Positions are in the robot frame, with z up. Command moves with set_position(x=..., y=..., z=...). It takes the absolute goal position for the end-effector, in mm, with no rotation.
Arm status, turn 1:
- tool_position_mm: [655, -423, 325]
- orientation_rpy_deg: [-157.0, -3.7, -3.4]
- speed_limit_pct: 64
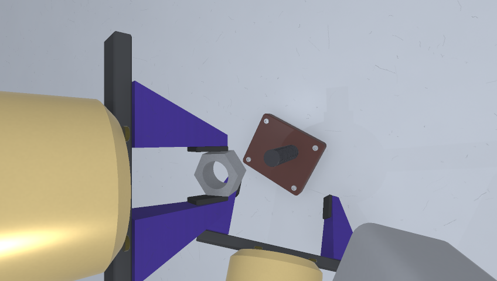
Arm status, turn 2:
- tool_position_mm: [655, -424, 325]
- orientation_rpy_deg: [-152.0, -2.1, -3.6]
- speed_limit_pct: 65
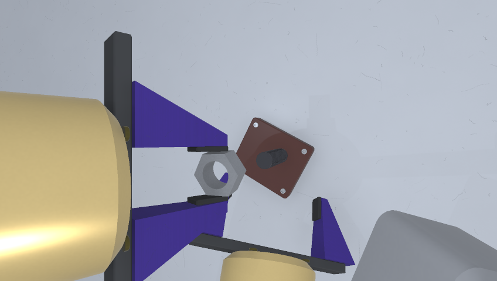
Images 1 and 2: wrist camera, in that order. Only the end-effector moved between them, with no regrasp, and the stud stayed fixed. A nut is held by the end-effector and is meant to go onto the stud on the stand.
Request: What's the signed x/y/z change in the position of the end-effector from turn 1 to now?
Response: [0, -1, 0]

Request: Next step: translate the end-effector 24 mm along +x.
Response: set_position(x=679, y=-424, z=325)
